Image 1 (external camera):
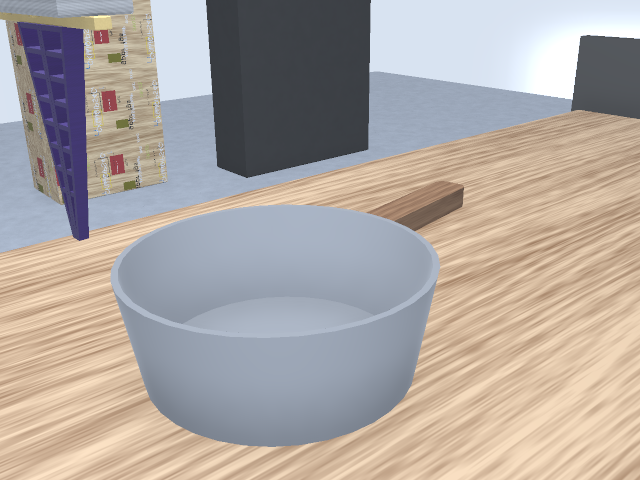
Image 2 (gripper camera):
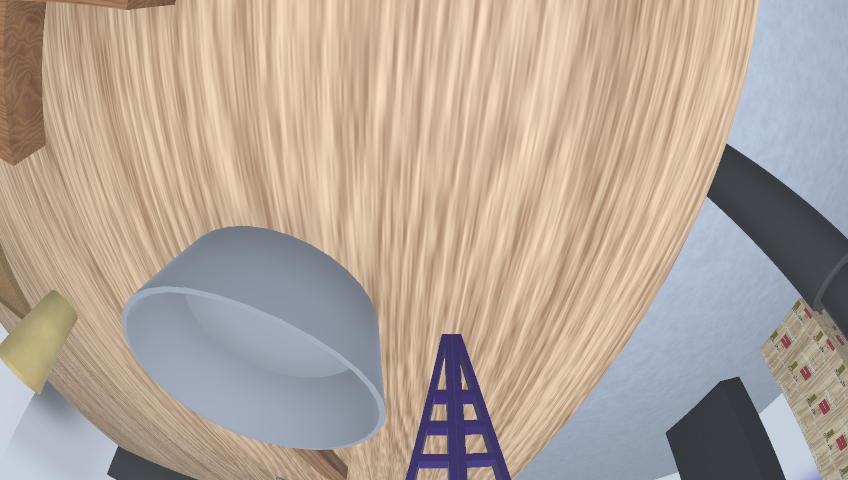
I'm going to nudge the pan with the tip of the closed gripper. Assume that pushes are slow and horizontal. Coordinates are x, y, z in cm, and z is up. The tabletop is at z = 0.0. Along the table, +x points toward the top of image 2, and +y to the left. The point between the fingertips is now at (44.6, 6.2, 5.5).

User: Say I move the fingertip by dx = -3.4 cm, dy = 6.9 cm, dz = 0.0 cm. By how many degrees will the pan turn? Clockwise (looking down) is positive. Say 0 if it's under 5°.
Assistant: 0
